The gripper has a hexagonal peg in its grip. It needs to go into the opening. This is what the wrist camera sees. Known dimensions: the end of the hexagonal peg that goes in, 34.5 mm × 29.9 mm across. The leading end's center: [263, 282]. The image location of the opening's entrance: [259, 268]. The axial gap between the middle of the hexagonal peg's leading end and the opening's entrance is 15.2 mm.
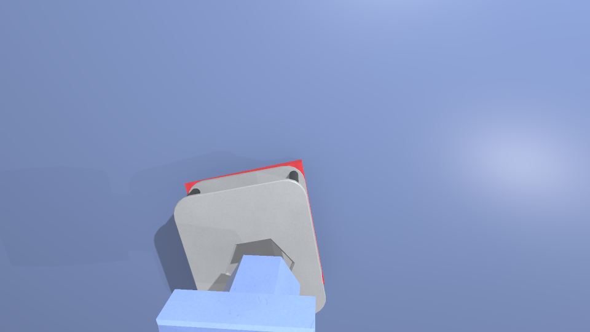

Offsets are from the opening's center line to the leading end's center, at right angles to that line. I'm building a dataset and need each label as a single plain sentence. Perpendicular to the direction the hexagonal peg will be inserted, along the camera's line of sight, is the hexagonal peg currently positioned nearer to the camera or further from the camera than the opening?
It is positioned nearer to the camera.
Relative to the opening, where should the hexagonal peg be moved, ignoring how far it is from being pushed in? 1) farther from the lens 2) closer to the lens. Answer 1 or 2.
1
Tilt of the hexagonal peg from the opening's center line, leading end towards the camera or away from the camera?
towards
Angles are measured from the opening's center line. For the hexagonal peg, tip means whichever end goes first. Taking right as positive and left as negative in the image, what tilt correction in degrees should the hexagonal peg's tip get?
-4°
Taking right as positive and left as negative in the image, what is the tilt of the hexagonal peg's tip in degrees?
4°
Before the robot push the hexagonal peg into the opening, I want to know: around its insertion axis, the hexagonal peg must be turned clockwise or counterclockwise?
Counterclockwise
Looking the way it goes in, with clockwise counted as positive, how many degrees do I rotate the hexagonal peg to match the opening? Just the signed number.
-11
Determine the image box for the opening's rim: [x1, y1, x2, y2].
[227, 241, 291, 294]
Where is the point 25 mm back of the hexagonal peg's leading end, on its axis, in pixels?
[252, 326]
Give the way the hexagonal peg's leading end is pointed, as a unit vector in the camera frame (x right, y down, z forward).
[0.07, -0.32, 0.94]
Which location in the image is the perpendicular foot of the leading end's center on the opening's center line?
[256, 288]
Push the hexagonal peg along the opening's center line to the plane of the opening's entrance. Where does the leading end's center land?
[266, 263]
